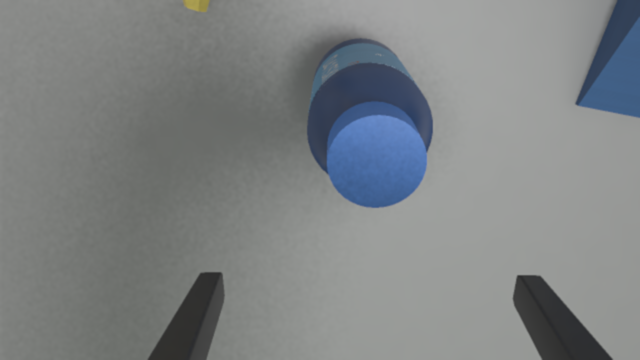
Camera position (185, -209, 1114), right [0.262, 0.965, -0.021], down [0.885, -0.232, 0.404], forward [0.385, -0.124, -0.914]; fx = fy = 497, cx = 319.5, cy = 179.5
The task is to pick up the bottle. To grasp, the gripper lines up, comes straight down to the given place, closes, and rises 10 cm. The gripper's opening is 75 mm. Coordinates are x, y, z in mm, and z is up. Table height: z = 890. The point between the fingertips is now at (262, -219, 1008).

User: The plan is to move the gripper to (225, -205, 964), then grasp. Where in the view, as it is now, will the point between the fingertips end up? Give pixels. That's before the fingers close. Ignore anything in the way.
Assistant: (376, 94)

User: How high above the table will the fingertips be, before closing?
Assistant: 74 mm

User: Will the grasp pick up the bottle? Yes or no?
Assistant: No
